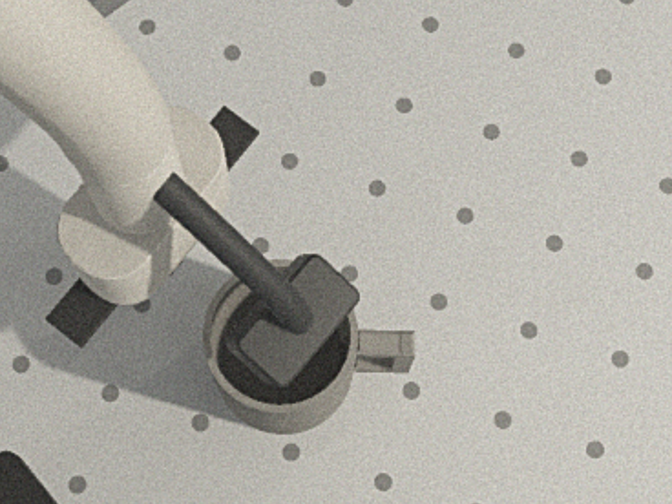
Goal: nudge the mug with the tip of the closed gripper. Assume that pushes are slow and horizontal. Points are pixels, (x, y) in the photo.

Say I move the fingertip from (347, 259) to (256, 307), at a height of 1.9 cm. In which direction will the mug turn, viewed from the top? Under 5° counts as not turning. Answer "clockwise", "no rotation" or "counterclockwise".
counterclockwise
